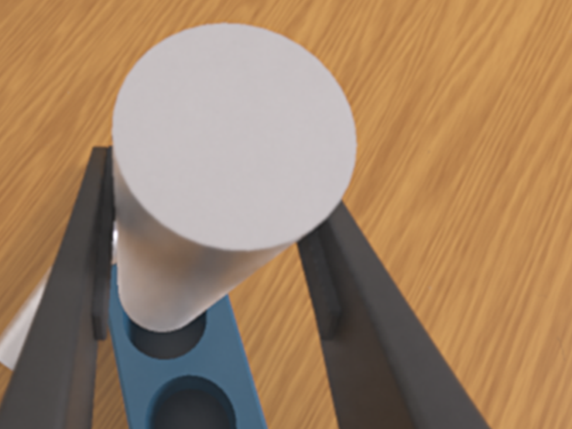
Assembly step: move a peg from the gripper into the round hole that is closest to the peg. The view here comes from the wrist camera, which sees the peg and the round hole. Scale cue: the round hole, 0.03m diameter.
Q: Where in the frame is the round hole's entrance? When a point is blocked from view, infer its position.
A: (164,315)

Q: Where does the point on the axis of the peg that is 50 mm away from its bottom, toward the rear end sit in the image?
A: (177,252)

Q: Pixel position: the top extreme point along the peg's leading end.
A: (162,243)

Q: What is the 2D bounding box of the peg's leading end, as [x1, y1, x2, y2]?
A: [118, 244, 204, 331]

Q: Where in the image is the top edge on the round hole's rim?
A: (164,274)

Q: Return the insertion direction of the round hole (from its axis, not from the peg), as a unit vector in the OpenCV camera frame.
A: [0.07, 0.44, 0.89]

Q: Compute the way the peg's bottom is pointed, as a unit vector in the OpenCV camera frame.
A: [-0.05, 0.33, 0.94]

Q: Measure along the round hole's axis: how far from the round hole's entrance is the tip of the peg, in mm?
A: Unclear from nearly end-on: probably 39 to 61 mm. A look from the side would help.

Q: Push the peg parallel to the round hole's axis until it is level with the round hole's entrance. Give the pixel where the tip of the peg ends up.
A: (168,318)

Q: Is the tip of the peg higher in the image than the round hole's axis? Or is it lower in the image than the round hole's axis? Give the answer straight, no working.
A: Lower

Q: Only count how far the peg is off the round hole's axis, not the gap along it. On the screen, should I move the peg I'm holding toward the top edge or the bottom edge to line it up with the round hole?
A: top

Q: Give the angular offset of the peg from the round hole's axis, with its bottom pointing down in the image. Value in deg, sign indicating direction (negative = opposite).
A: -7

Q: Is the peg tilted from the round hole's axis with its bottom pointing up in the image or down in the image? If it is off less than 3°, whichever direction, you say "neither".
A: Up

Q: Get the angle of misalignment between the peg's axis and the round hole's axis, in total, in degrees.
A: 10°
